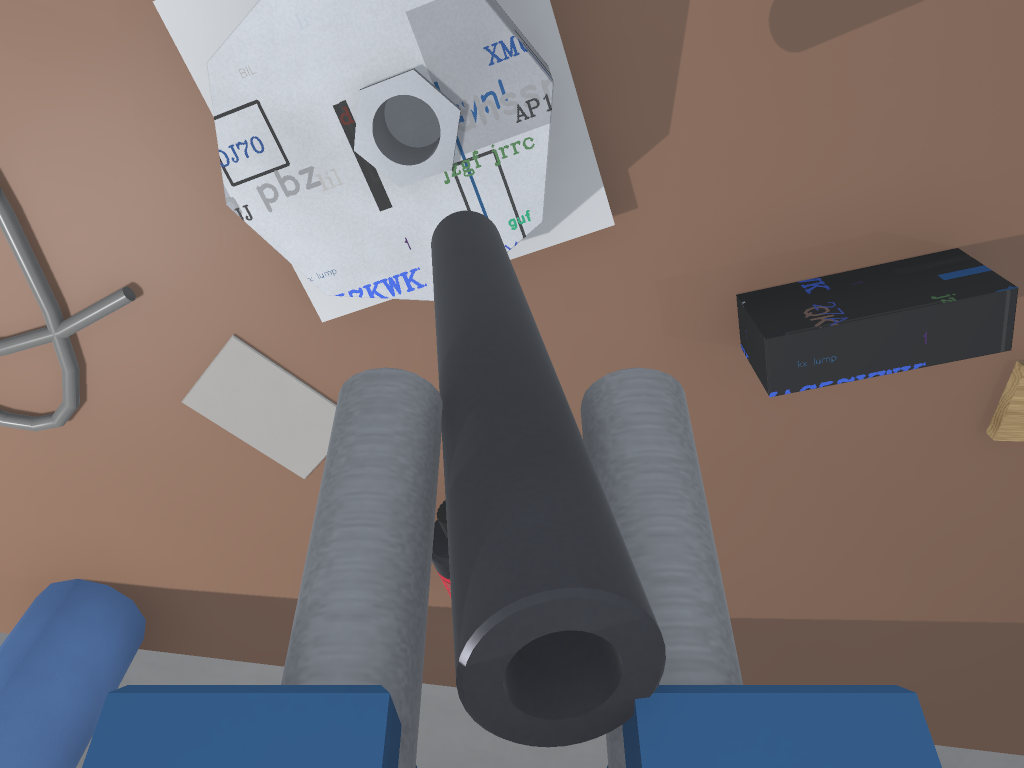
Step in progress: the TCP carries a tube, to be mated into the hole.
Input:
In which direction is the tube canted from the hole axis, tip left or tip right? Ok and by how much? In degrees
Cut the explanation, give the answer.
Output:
6° left
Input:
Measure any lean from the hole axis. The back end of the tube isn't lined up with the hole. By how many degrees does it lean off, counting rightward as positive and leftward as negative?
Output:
+6°
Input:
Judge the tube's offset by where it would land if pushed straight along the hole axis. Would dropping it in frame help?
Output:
No
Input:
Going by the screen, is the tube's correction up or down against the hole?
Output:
The correction is up on the screen.
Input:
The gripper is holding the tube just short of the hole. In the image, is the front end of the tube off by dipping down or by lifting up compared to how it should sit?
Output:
down
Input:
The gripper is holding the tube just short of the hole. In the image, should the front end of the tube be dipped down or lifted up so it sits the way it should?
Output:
up
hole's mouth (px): (406, 130)
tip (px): (466, 245)
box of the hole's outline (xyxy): [372, 94, 440, 165]
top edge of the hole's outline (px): (403, 94)
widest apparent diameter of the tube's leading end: 70 px
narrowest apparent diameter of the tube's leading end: 68 px
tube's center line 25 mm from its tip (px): (473, 275)
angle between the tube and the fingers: 25°
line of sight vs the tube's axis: 15°
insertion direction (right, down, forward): [0.00, -0.50, 0.87]
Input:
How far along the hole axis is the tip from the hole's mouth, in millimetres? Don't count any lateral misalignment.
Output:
Can't tell exactly when looking along the axis: about 33 to 57 mm. A side view would help.
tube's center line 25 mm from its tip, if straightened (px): (460, 284)
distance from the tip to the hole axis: 26.4 mm
